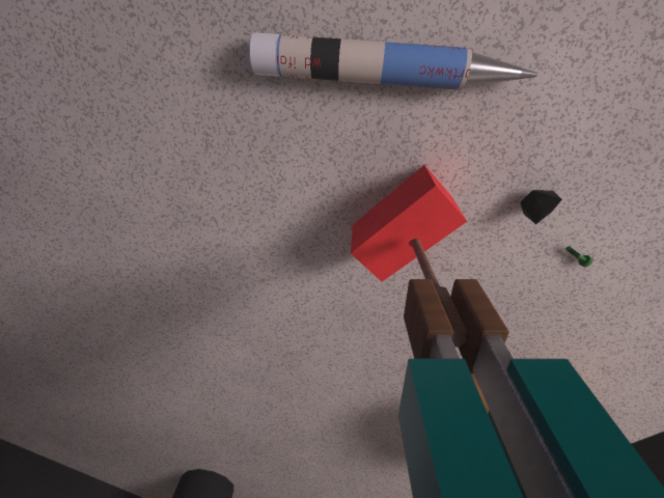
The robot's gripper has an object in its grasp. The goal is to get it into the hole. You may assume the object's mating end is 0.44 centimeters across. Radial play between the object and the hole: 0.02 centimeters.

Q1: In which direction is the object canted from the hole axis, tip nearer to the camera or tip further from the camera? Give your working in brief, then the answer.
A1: If it were straight, the object would be seen about 30° from end-on
It's seen about 33° from end-on
Its back end leans 33 - 30 = 3° further from the camera, so its tip points nearer to the camera
=> Nearer
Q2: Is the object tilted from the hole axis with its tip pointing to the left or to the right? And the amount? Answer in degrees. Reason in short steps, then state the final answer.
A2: Tip at [415, 242]
50 mm back along its center line: [444, 311]
If it were straight, that would be at [433, 308]
The difference has a component of 10.5 px to the right
At about 2.83 px/mm, that's 10.5 / 2.83 = 3.7 mm
Its back end leans asin(3.7 / 50) = 4° that way, so its tip points to the left
=> 4° left
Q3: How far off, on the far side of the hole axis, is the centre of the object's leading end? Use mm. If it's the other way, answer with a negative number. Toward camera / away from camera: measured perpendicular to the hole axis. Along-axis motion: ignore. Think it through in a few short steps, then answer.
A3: Tip at [415, 242], hole at [413, 243]
Gap along the axis ≈ 5.6 mm
Pushed straight in, it lands at [414, 237]
Its miss has a component of 6.3 px nearer to the camera
Scale that way ≈ 1.69 px/mm
Offset = 6.3 / 1.69 = 3.7 mm
=> -3.7
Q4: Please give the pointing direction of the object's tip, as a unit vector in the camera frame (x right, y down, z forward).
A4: [0.00, -0.53, 0.85]
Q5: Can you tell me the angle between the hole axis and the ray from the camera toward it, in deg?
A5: 30
